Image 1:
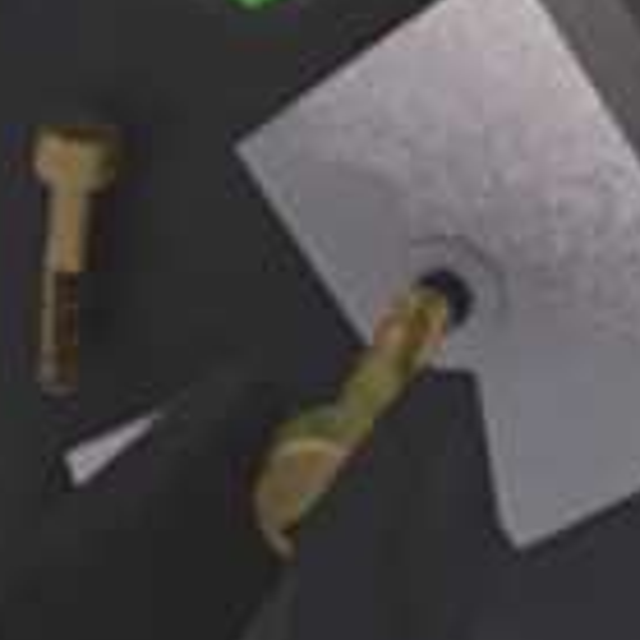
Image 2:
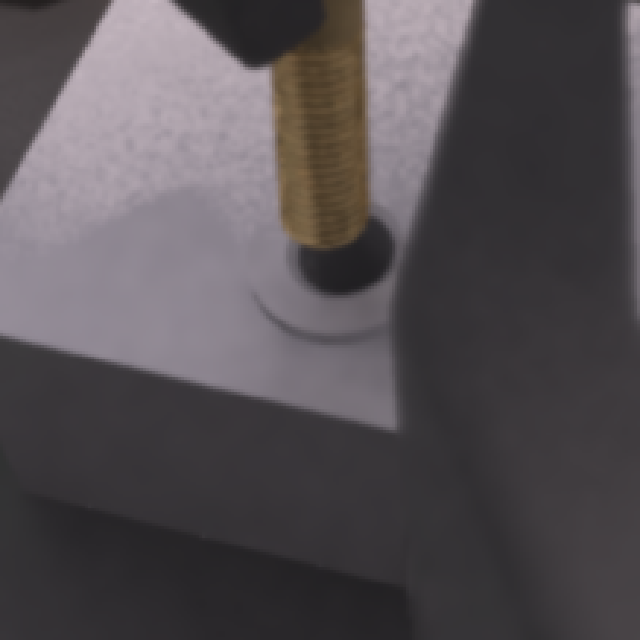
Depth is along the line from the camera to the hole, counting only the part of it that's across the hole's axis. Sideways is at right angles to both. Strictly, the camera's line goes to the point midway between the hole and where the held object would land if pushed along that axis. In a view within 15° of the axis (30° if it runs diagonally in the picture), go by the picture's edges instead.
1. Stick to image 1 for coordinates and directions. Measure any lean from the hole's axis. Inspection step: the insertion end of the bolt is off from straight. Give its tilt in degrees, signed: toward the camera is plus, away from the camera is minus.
-6°
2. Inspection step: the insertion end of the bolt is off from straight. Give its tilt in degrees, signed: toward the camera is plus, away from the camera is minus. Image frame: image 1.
-6°
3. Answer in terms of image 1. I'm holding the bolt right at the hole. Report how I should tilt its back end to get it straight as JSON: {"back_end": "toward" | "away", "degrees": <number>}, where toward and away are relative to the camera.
{"back_end": "away", "degrees": 6}
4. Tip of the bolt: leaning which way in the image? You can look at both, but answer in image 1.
Left
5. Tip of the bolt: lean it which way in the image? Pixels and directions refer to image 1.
Right
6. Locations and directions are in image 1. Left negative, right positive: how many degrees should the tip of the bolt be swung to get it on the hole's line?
6°
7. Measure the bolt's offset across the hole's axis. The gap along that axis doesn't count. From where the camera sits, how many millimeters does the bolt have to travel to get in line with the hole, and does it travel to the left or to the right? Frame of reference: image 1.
0.9 mm, to the right
